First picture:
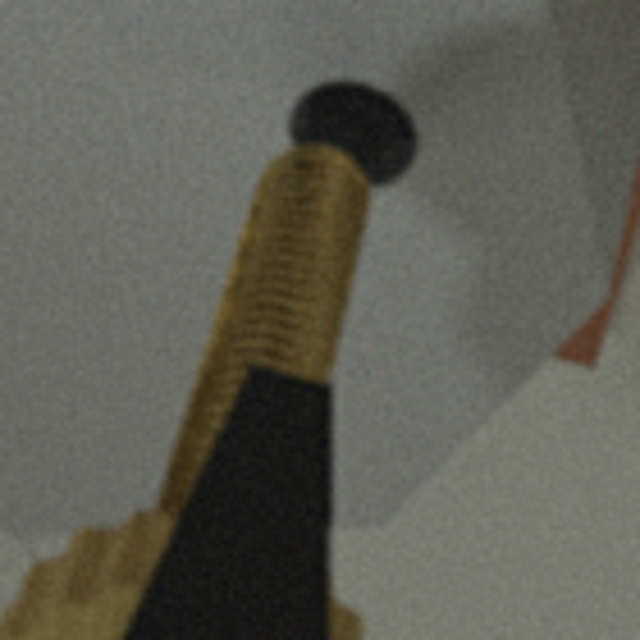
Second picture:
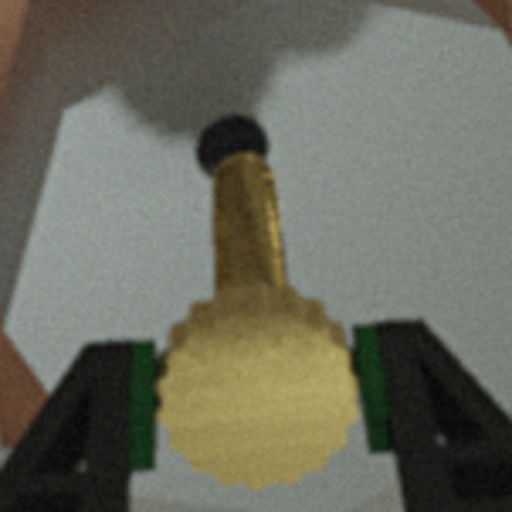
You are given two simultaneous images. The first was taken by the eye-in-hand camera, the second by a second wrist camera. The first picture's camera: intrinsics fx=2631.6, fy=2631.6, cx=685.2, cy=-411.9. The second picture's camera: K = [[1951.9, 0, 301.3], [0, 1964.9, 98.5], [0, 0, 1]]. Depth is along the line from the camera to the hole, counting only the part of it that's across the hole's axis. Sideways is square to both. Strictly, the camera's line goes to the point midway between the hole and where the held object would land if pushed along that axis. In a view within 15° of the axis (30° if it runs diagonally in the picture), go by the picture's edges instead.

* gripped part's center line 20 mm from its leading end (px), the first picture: [269, 358]
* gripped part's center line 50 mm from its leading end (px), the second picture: [257, 379]
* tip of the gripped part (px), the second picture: [243, 182]
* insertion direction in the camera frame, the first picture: [0.12, -0.42, 0.90]
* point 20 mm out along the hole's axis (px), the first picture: [279, 326]
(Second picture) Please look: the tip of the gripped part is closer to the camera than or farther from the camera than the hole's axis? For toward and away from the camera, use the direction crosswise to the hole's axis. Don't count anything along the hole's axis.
farther
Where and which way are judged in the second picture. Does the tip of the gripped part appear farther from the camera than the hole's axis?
yes
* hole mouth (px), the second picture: [232, 149]
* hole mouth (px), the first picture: [353, 135]
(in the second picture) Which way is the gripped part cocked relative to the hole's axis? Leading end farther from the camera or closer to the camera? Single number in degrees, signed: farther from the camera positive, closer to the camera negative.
7.6
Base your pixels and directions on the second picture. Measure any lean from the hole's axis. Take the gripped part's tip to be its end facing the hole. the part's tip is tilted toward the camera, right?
no
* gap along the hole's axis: 7.4 mm
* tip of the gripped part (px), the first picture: [314, 194]
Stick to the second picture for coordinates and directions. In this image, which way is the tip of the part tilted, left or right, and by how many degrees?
Right, 8.5 degrees
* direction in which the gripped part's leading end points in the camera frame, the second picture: [-0.05, -0.34, 0.94]
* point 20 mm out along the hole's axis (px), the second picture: [269, 221]
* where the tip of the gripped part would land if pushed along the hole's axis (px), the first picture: [340, 128]
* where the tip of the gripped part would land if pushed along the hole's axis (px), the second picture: [230, 157]
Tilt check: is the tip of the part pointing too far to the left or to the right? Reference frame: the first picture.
left
